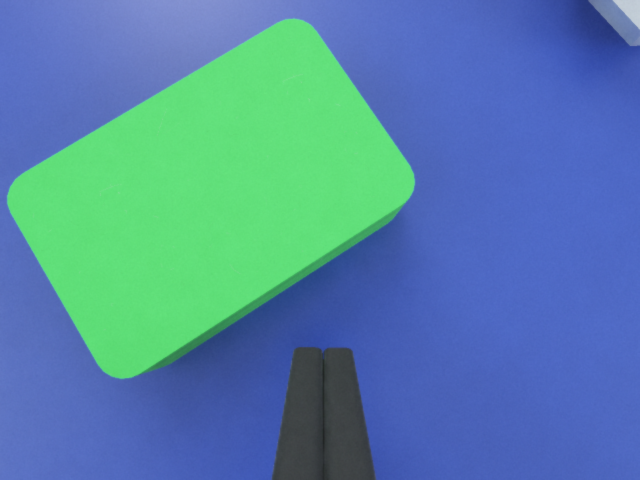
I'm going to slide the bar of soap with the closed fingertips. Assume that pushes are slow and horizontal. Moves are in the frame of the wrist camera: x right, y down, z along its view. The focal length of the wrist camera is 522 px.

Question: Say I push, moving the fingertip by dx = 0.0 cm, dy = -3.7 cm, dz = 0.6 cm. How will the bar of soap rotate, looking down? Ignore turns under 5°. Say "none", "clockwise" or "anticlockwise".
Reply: anticlockwise
